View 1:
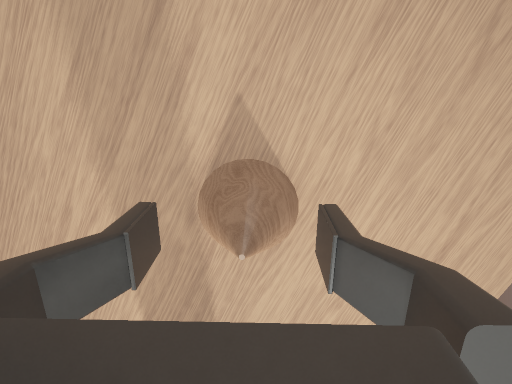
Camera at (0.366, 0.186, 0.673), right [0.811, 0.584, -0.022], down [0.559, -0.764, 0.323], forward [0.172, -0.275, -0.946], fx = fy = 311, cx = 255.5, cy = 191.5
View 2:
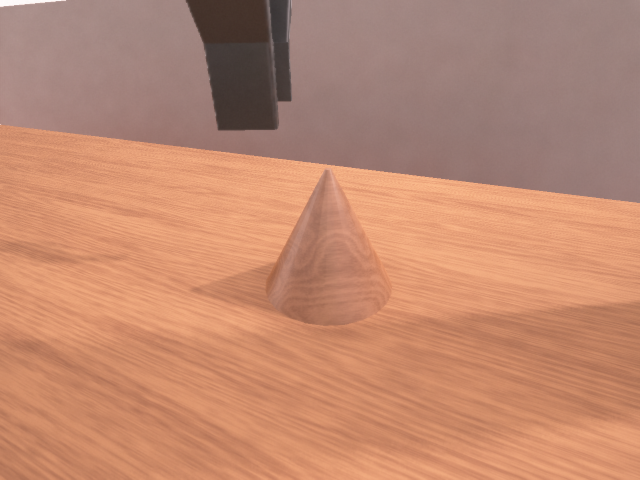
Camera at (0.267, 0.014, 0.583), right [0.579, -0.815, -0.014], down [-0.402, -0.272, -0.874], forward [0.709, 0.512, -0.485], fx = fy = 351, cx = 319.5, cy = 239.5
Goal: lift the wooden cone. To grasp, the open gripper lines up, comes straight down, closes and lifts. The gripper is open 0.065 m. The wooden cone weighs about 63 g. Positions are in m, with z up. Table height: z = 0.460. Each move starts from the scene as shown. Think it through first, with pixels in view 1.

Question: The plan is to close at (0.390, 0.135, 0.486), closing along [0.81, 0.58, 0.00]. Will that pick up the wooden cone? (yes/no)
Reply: Open fingertips: (194, 178) and (298, 179)
Their height above the table: 0.026 m
Way in: clear.
The fingers overlap it by 0.009 m from their tips.
They meet a corner or a slope.
That's too steep for friction to hold.
Answer: no

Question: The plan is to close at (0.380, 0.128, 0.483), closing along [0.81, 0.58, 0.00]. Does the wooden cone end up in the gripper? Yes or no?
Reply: Open fingertips: (176, 176) and (278, 177)
Their height above the table: 0.023 m
Way in: clear.
The fingers overlap it by 0.011 m from their tips.
They only catch its edge, so the first finger pushes it aside.
Answer: No
